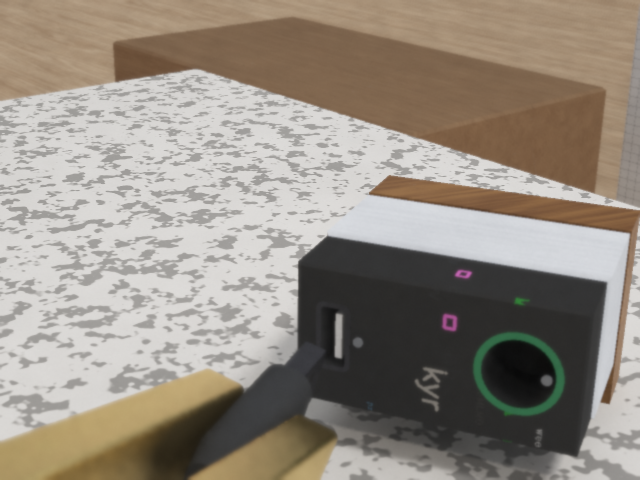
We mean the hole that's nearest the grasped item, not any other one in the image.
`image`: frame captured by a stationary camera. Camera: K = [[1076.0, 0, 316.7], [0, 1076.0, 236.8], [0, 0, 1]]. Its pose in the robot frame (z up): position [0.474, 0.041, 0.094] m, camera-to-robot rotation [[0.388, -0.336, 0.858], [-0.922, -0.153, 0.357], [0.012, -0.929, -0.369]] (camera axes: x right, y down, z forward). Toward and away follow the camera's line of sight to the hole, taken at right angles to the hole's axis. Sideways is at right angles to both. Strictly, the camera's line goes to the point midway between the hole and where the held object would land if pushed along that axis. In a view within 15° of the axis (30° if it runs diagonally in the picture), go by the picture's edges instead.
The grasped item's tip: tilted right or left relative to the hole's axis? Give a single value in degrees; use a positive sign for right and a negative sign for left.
-1
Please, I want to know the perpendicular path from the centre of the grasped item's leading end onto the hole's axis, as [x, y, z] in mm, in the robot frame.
[0.0, 0.4, 0.9]
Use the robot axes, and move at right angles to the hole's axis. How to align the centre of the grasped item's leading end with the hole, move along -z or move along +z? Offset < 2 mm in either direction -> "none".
none
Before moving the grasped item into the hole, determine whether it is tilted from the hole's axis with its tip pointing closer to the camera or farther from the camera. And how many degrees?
Farther, 1°
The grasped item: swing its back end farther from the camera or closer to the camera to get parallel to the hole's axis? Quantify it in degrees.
Farther, 1°
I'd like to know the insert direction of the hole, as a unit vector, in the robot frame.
[1.00, 0.00, 0.00]
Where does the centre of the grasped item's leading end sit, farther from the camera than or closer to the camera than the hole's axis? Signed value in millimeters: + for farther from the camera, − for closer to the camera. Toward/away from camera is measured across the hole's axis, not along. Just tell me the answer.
0
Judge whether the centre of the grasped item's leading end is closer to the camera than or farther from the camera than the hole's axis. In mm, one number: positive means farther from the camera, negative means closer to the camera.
0
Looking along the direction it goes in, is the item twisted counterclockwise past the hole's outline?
No.
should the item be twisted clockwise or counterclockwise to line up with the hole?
counterclockwise
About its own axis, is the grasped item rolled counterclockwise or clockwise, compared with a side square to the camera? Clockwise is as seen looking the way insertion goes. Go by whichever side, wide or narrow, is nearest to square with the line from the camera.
Counterclockwise
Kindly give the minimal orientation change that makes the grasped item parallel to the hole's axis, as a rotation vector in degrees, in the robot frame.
[0, 0, -1]
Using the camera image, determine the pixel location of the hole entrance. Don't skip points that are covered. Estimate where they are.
(332, 337)
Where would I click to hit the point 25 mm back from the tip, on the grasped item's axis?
(251, 437)
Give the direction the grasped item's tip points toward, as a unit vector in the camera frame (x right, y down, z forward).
[0.37, -0.34, 0.87]
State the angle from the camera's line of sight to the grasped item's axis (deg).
36°
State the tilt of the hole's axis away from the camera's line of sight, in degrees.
34°
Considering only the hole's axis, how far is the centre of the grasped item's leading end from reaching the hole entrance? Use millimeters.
13 mm
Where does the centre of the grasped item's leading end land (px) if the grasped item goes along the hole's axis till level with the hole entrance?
(334, 341)
